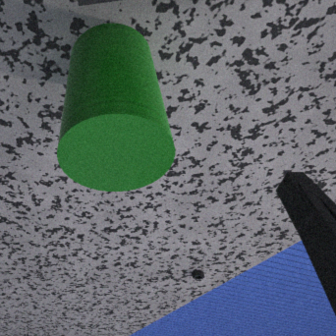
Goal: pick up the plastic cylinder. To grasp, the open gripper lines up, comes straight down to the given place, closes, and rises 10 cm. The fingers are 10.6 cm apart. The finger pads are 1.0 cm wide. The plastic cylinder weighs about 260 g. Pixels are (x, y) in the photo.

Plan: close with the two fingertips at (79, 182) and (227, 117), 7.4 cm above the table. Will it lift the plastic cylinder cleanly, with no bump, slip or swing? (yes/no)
no
